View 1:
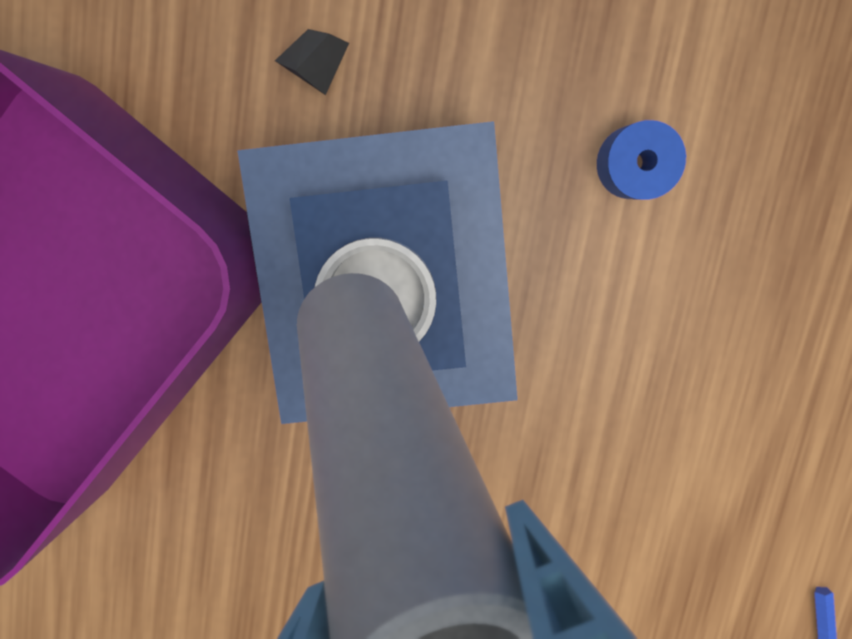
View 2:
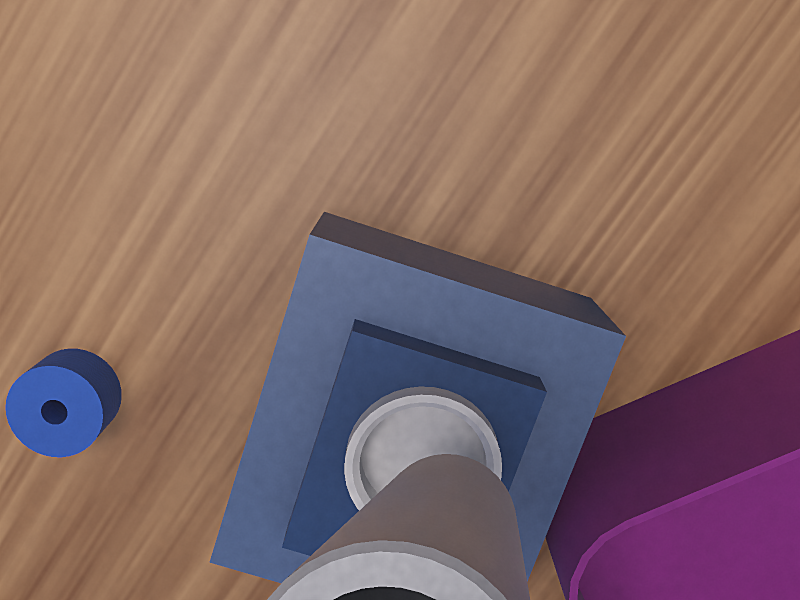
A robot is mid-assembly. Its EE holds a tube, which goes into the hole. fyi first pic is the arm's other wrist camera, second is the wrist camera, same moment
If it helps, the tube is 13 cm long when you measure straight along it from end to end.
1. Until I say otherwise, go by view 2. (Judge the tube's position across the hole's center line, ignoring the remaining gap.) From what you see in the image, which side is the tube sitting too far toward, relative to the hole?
The right
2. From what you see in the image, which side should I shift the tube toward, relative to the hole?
The left
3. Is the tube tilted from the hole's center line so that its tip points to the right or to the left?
Right
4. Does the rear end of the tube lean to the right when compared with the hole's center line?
No
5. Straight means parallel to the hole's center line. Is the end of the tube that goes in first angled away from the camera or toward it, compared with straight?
away
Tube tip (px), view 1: (351, 323)
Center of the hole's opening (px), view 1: (374, 300)
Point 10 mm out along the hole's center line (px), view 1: (372, 304)
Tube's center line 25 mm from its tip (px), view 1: (361, 359)
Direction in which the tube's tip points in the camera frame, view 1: [-0.22, -0.43, 0.87]
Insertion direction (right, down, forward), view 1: [0.01, -0.19, 0.98]
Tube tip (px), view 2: (447, 523)
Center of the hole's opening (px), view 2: (423, 469)
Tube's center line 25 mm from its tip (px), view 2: (441, 540)
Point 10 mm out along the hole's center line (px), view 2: (424, 484)
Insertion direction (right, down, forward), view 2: [0.00, -0.23, 0.97]
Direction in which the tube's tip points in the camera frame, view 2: [0.11, 0.10, 0.99]
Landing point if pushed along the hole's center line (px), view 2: (441, 469)
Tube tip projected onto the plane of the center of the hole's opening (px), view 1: (361, 305)
